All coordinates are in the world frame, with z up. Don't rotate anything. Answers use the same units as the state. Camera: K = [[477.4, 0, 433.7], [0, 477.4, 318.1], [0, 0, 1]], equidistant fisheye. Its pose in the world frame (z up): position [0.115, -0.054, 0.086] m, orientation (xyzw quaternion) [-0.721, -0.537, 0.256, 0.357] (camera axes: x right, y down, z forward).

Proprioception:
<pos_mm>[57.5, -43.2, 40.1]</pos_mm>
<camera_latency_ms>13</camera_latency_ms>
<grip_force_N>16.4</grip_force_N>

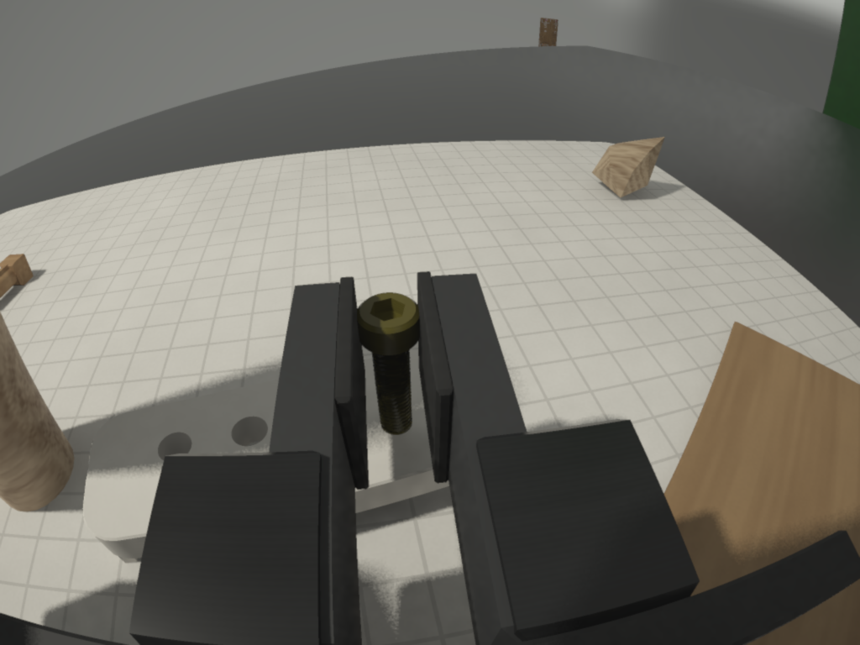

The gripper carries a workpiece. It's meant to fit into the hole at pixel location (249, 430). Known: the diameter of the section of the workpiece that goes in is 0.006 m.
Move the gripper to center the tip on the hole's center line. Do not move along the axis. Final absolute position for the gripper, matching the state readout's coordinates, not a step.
[49.7, -71.2, 40.1]
